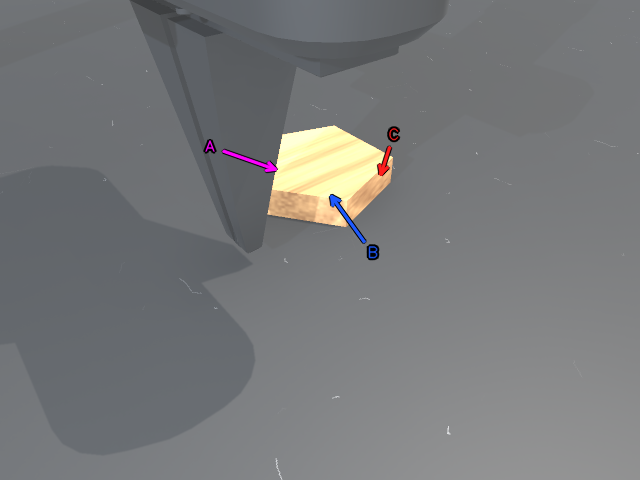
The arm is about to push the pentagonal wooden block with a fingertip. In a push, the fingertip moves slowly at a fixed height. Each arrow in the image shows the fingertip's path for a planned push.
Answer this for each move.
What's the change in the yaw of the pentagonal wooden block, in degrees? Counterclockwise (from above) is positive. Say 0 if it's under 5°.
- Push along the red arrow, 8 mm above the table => -15
